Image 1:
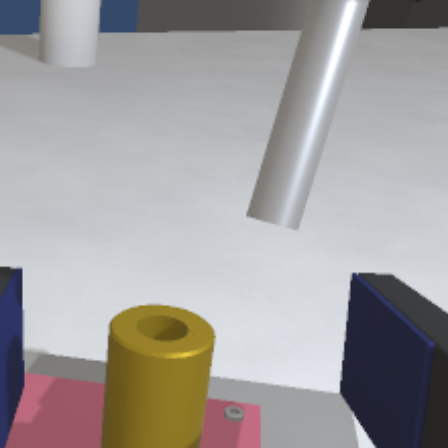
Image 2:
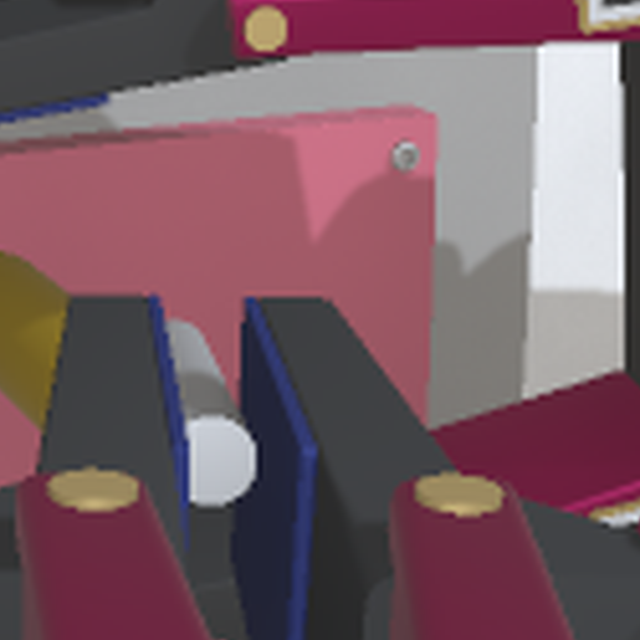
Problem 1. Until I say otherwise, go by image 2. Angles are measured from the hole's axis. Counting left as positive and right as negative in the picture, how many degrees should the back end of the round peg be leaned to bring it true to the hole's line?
-19°

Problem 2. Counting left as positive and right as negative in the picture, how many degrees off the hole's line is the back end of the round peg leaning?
19°

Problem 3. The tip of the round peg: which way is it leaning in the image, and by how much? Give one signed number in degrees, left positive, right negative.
-19°

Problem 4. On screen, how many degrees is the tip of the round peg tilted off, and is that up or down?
8°, down

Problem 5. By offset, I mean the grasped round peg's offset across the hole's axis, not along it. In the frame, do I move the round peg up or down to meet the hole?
down

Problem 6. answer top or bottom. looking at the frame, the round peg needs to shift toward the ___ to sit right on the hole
bottom

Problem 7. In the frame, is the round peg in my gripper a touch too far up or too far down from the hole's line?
up
